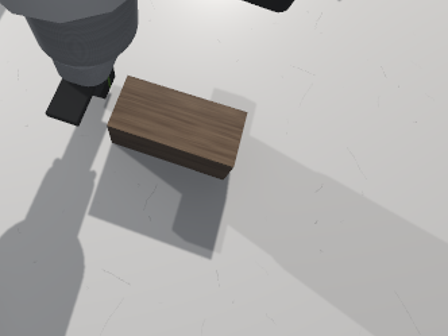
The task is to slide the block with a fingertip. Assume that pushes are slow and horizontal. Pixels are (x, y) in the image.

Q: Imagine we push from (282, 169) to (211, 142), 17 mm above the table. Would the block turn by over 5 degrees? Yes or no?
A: No
